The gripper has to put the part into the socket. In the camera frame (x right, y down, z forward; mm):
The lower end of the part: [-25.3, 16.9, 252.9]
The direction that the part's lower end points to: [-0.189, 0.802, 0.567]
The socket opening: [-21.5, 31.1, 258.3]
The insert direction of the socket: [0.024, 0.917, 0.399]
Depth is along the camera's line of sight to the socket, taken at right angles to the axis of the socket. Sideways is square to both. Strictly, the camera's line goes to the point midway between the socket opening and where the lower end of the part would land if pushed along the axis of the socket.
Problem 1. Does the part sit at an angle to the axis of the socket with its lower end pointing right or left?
left
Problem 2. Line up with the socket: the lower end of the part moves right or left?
right
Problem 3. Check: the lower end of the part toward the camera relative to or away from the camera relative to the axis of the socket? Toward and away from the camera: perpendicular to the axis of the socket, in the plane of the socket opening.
away
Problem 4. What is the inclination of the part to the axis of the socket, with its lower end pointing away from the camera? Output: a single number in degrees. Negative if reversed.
13
